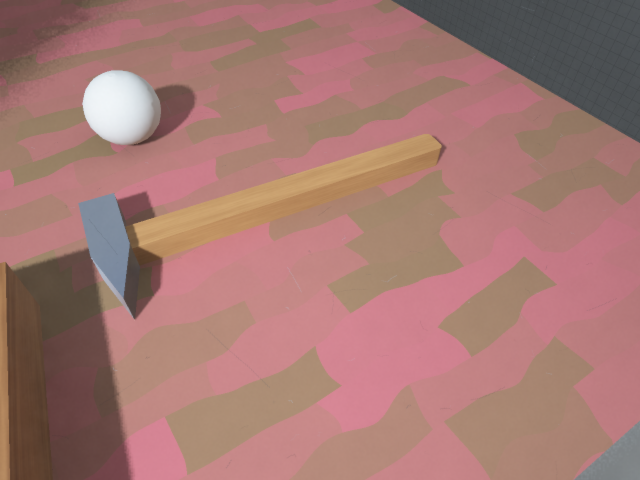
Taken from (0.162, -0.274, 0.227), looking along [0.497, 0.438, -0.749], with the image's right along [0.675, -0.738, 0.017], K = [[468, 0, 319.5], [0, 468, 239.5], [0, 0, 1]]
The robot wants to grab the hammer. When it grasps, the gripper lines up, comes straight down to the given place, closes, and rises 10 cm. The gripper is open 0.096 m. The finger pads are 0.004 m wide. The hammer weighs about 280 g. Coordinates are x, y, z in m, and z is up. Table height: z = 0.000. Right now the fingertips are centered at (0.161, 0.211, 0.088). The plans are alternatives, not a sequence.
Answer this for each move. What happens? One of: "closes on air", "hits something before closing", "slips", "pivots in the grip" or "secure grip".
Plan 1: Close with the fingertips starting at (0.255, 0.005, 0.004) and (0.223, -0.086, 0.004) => secure grip
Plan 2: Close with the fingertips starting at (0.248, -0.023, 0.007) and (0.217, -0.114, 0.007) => secure grip
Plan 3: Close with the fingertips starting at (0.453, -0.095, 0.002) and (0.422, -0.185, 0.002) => slips
